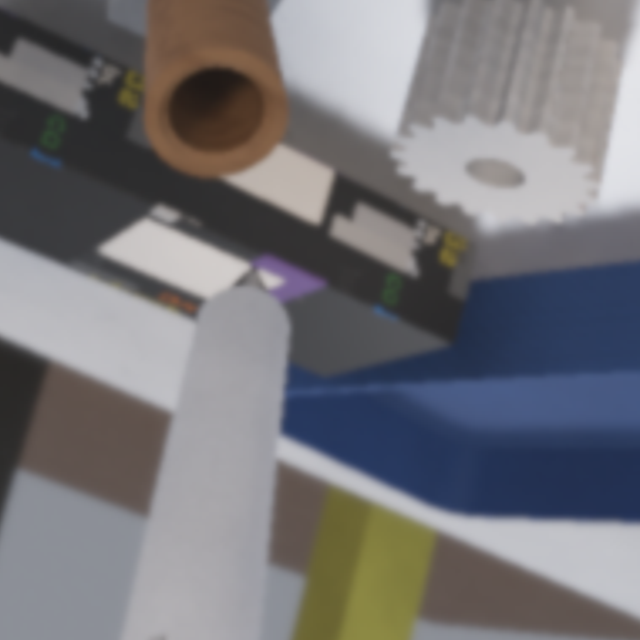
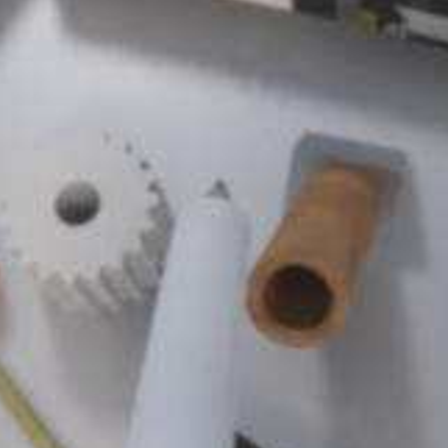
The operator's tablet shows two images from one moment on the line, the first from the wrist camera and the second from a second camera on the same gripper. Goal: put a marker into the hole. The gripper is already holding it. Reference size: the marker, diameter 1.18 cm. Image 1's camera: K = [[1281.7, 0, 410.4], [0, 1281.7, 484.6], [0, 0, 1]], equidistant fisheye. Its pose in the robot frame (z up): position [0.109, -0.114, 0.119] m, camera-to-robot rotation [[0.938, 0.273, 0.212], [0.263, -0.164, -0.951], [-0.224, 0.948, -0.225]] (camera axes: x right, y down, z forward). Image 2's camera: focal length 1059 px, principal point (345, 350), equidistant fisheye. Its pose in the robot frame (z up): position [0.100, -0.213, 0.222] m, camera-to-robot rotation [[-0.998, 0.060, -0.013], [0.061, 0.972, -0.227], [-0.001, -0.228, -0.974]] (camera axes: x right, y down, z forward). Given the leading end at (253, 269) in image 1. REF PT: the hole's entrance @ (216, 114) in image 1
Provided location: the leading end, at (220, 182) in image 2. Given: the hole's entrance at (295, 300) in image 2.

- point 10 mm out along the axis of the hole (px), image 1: (219, 149)
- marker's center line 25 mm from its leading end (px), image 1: (238, 350)
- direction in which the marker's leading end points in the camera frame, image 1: [-0.04, -0.54, 0.84]
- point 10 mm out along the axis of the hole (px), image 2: (284, 324)
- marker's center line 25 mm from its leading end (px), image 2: (209, 250)
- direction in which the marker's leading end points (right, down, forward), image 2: [-0.04, -0.54, 0.84]
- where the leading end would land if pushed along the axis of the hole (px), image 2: (221, 182)
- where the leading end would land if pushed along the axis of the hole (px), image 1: (253, 268)
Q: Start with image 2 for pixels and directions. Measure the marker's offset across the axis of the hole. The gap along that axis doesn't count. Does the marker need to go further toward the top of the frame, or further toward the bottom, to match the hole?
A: Further toward the bottom
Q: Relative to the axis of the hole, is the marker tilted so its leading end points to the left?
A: yes
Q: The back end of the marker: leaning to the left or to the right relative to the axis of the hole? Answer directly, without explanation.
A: right
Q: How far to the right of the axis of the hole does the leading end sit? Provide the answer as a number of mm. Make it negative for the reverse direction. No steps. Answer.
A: -12.4
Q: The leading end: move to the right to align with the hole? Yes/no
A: yes
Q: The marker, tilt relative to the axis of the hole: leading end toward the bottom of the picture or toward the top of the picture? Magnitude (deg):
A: 6.3 deg up
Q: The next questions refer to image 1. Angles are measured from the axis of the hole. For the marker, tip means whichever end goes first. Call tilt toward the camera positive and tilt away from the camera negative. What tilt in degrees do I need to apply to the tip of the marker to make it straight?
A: +10.2°
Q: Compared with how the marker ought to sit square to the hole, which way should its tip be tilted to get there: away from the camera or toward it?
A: Toward it
